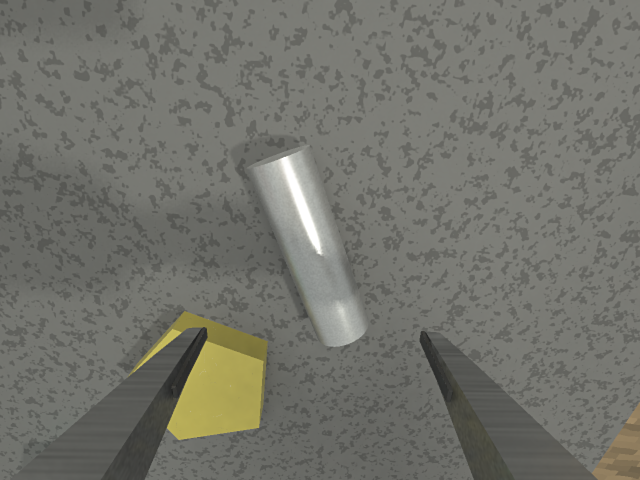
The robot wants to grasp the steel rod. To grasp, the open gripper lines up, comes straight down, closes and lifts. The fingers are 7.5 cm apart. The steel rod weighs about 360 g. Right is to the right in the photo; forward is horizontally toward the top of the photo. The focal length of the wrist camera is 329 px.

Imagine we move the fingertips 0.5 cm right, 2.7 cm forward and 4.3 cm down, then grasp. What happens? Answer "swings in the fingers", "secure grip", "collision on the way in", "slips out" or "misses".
secure grip

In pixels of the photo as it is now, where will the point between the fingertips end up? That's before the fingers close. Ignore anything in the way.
[326, 222]
